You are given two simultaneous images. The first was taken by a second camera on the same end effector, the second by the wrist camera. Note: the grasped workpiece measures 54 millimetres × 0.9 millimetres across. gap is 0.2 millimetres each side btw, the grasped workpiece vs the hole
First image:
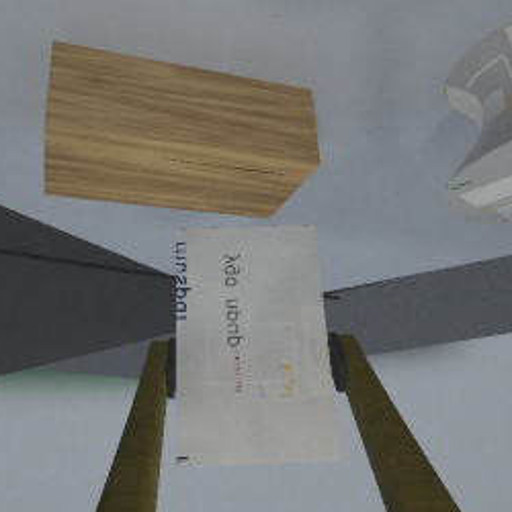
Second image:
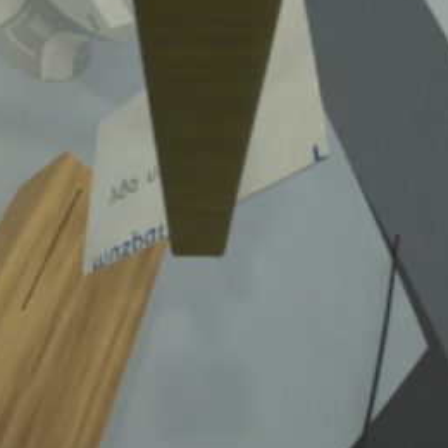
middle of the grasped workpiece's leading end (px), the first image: (245, 227)
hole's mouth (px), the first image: (225, 167)
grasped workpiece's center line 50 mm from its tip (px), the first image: (252, 355)
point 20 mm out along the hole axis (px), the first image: (227, 210)
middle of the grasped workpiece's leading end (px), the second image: (91, 194)
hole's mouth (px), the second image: (53, 245)
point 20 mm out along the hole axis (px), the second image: (84, 227)
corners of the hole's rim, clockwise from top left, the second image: (78, 190), (80, 192), (25, 308), (22, 306)
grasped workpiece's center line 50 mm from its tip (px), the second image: (201, 124)
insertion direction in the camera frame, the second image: [-0.68, 0.42, 0.60]
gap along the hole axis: 29.8 mm
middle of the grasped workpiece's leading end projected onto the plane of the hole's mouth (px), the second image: (44, 224)
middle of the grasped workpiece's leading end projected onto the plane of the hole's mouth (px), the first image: (241, 160)
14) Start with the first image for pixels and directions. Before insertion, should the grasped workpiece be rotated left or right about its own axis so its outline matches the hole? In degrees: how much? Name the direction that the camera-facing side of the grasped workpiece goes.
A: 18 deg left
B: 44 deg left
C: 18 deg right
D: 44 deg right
C
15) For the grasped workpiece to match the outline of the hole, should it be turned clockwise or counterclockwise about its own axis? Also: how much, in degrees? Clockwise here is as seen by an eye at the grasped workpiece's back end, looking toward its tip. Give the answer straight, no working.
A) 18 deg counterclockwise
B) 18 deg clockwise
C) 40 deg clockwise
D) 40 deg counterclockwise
B
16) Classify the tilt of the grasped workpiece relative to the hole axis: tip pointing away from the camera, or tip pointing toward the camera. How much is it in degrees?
0 deg
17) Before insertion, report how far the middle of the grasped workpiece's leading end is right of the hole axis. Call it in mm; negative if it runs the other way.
6.7
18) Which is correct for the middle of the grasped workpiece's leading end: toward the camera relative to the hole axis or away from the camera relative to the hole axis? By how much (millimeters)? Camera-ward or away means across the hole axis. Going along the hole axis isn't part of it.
toward, 4.3 mm
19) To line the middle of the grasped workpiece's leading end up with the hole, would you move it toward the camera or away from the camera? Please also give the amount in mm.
away, 4.3 mm
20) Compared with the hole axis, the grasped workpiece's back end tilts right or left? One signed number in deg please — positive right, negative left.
0
